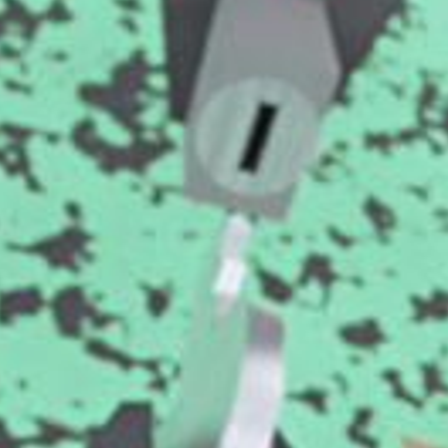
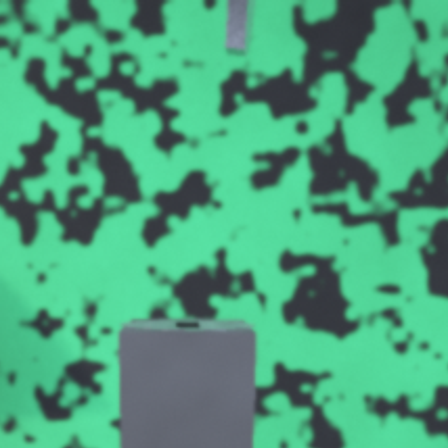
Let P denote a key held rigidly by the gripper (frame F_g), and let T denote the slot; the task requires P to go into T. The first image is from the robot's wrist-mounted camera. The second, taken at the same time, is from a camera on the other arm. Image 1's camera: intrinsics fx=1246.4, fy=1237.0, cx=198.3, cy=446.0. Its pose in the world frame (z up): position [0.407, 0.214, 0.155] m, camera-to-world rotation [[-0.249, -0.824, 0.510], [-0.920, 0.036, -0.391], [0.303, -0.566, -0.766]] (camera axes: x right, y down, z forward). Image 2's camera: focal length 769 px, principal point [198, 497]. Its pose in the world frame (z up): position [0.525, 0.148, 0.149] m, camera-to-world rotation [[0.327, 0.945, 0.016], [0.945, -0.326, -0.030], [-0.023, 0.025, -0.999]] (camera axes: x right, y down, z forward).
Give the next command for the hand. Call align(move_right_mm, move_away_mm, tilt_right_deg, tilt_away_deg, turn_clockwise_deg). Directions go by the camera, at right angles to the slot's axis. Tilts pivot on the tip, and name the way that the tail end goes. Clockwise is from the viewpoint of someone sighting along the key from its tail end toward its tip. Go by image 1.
align(4.0, 2.3, 5, 2, -9)
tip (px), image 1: [226, 227]
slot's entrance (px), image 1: [258, 138]
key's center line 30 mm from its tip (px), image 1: [202, 396]
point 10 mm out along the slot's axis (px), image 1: [261, 176]
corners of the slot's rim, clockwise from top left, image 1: [259, 99], [280, 105], [256, 175], [236, 170]
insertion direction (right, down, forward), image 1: [0.00, -0.61, 0.79]
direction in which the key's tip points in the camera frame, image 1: [0.08, -0.59, 0.80]
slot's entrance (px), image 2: [187, 325]
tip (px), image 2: [236, 52]
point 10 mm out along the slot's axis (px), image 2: [188, 225]
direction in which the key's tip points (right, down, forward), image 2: [-0.10, 0.95, 0.28]
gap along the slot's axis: 26 mm
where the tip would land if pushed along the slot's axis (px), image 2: [230, 325]
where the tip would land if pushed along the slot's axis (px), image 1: [222, 122]
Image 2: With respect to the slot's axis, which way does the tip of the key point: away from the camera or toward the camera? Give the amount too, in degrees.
0 degrees
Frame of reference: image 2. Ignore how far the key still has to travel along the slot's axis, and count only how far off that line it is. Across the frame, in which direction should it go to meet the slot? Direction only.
left
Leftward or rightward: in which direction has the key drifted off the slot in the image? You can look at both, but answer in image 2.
Rightward
